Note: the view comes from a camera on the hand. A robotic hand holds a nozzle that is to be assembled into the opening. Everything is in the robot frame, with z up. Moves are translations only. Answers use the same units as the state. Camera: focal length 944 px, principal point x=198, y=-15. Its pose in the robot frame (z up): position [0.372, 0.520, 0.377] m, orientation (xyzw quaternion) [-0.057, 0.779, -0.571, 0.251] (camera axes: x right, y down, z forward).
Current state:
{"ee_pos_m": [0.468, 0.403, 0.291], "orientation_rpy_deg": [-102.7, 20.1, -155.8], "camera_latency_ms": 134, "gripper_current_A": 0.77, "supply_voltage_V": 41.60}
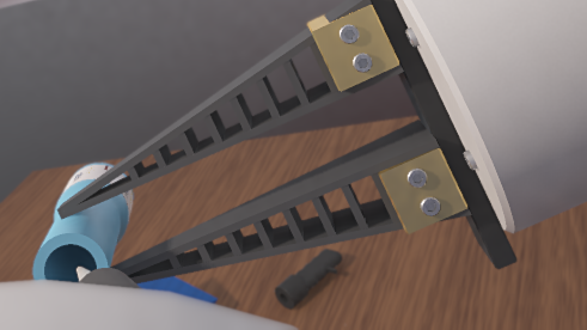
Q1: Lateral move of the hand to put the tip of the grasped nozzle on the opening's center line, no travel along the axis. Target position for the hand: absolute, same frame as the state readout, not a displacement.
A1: [0.472, 0.406, 0.289]
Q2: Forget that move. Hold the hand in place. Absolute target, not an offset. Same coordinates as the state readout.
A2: [0.468, 0.403, 0.291]
